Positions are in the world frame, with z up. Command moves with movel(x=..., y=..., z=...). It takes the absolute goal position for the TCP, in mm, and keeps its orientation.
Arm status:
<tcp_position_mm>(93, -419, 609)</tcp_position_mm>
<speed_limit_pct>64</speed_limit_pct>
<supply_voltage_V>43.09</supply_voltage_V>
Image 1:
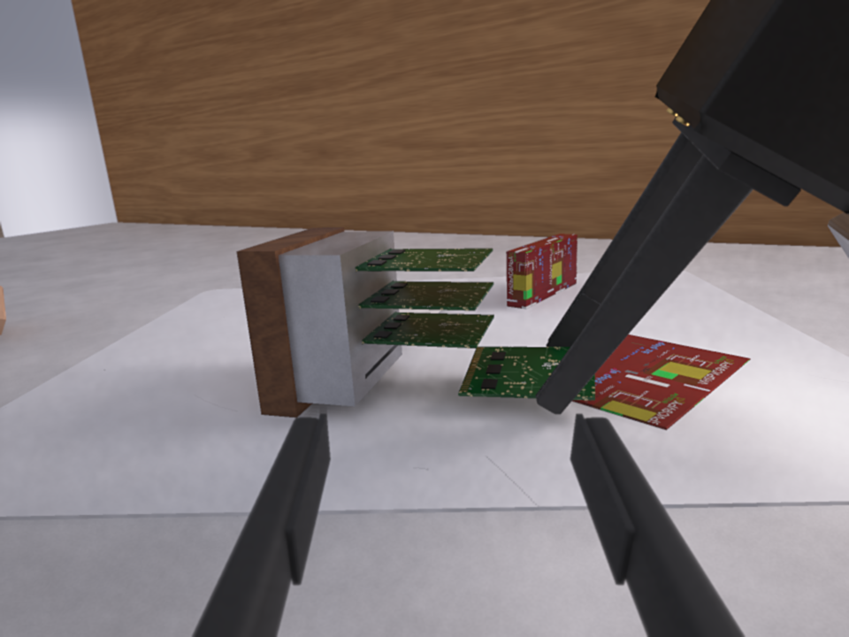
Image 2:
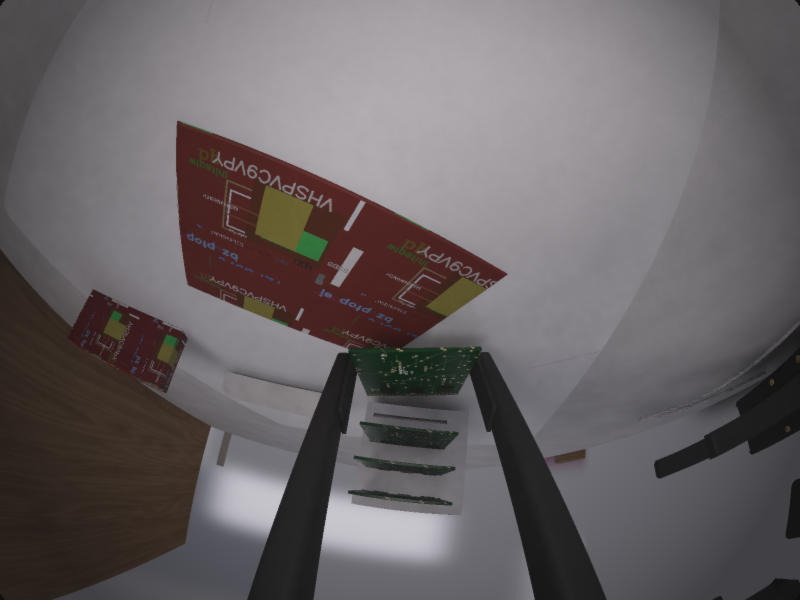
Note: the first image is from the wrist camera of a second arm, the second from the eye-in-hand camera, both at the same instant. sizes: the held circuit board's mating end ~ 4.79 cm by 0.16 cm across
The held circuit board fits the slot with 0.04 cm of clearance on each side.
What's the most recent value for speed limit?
64%
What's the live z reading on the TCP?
609 mm
